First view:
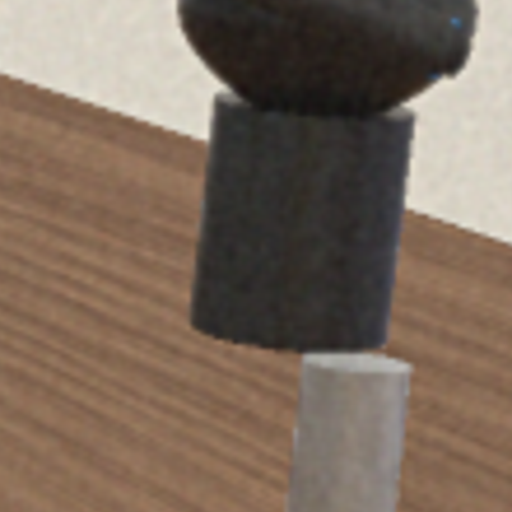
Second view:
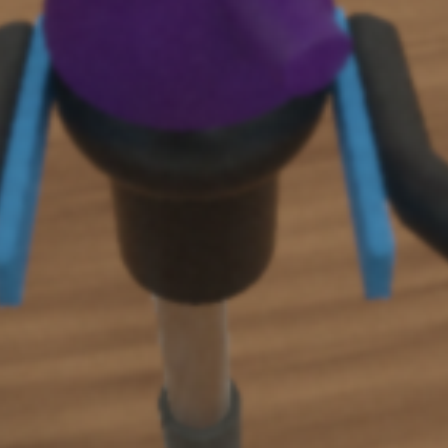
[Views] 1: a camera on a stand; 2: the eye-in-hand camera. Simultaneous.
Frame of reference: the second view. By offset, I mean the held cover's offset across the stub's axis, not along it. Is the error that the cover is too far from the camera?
No
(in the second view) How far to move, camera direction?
5.9 mm away from the camera.
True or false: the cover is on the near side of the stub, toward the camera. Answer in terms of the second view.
True
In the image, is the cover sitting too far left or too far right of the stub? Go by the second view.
Right
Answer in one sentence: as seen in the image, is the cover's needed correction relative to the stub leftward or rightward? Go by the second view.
Its needed correction is leftward.
